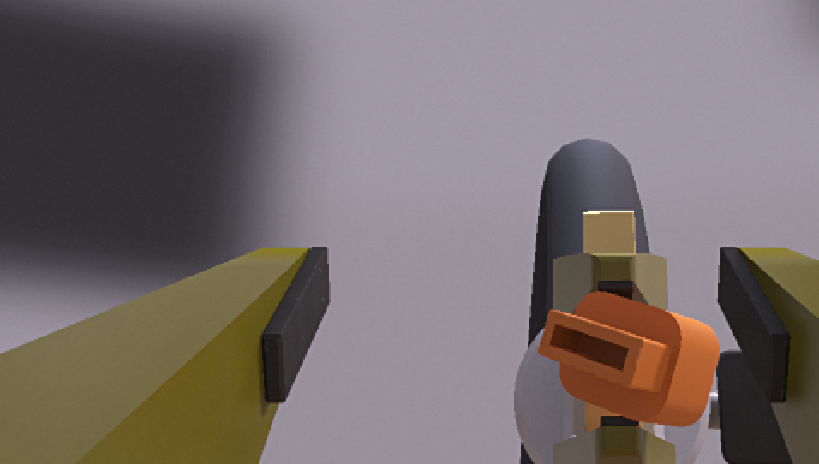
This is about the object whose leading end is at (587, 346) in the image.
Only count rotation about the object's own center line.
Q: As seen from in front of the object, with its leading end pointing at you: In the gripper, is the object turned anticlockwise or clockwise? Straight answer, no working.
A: Clockwise

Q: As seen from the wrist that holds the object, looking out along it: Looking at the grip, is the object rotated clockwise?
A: No
